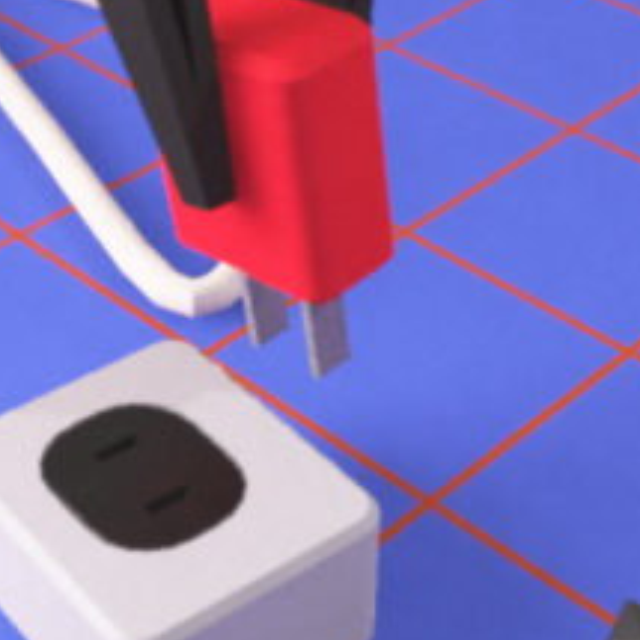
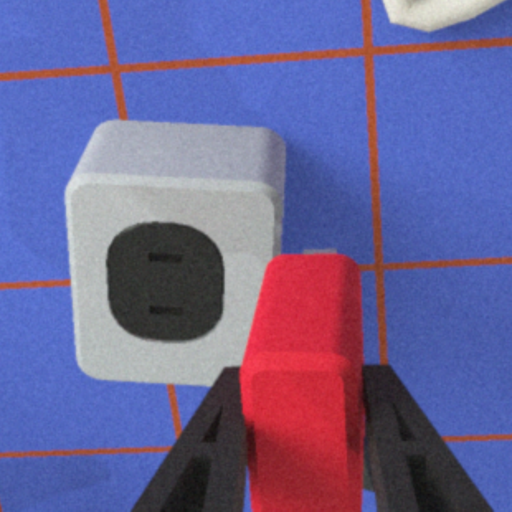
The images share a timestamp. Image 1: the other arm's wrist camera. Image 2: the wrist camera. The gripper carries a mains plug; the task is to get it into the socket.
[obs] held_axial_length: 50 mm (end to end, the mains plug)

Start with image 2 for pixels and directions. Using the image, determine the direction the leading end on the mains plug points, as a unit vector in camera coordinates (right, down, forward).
[0.11, -0.31, 0.94]
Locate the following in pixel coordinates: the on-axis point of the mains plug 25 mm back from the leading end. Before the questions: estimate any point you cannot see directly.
x=313, y=353
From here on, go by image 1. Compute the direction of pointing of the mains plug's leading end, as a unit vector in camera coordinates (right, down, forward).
[0.14, 0.70, 0.70]
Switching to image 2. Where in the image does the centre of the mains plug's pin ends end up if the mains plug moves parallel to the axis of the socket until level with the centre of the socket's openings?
x=321, y=273
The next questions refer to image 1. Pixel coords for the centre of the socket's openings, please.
x=142, y=473
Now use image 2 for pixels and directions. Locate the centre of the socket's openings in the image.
x=165, y=284
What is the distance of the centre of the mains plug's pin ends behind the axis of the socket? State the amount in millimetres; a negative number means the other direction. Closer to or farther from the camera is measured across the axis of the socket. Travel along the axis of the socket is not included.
-7
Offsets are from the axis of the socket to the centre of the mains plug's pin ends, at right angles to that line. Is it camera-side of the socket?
Yes.
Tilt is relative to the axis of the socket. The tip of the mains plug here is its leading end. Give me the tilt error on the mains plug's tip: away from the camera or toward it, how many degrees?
Away from the camera, 6°
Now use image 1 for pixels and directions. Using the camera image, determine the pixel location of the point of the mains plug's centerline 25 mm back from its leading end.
x=276, y=200
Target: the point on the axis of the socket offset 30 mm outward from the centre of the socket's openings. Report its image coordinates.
x=120, y=291
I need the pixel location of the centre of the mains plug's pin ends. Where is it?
x=301, y=352
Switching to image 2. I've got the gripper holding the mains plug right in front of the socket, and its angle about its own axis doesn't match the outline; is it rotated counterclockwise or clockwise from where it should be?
It's rotated 6° counterclockwise from where it should be.
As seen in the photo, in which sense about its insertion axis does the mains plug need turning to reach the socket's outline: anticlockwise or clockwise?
clockwise
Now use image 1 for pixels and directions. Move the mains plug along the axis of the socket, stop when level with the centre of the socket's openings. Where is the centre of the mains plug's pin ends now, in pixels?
x=301, y=366
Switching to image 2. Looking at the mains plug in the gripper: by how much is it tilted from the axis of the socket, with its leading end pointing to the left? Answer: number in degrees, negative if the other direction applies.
-5
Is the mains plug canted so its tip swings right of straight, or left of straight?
Right
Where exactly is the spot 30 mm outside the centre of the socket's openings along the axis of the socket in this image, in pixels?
x=139, y=389
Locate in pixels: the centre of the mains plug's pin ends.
x=322, y=281
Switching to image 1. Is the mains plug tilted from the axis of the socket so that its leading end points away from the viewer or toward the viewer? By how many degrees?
Toward, 3°
